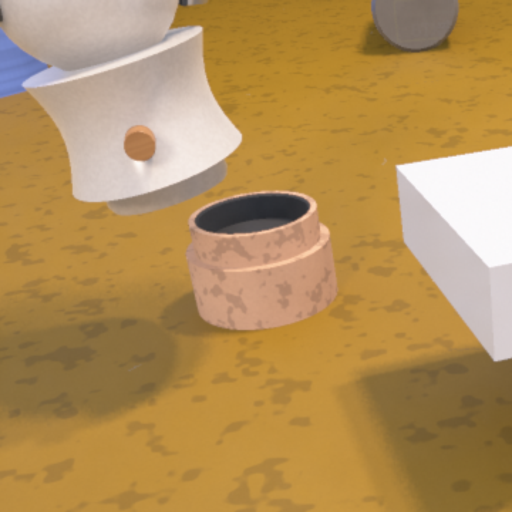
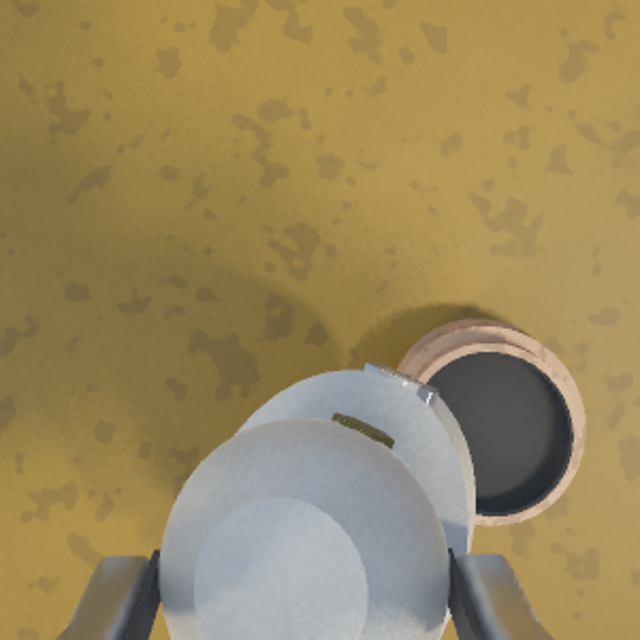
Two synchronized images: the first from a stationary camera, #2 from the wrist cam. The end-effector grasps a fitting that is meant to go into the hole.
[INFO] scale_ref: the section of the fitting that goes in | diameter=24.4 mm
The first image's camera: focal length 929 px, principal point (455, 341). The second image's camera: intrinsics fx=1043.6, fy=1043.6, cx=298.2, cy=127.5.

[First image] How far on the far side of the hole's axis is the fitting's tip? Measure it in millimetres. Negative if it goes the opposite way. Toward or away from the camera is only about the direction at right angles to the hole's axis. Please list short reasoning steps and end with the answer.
The first image: leading end at (170, 191), hole at (252, 212)
The second image: leading end at (356, 517), hole at (491, 433)
Let g be the gap along the axis, d the offset away from the first image's camera, and s the offset to the right in the first image
s ≈ -15.8 mm
In the first image it looks 6.6 mm out along the axis: 0.95 g + 0.33 d + 0.01 s = 6.6
In the second image it looks -23.6 mm across the axis (right is positive): 0.77 d + 0.63 s = -23.6
Solving: g = 13.3 mm, d = -17.7 mm
Answer: -17.7
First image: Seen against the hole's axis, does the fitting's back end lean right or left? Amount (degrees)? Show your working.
Leading end at (170, 191)
30 mm back along its center line: (108, 40)
If it were straight, that would be at (135, 35)
The difference has a component of 28.5 px left
At about 5.64 px/mm, that's 28.5 / 5.64 = 5.1 mm
Its back end leans asin(5.1 / 30) = 10° that way, so its leading end points right
Answer: 10° left
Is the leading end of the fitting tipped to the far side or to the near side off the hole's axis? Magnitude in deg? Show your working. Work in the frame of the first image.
If it were straight, the fitting would be seen about 73° from end-on
It's seen about 77° from end-on
Its back end leans 77 - 73 = 4° to the far side, so its leading end points to the near side
Answer: 4° to the near side
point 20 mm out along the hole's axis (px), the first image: (236, 125)
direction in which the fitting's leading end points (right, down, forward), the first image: [0.25, 0.86, 0.45]
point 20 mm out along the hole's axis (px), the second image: (506, 462)
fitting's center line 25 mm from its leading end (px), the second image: (325, 546)
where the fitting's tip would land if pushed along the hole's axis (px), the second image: (358, 494)
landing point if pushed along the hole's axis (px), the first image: (184, 252)
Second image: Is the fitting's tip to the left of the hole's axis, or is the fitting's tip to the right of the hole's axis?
left
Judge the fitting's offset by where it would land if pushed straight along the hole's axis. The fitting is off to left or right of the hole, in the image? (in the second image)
Left
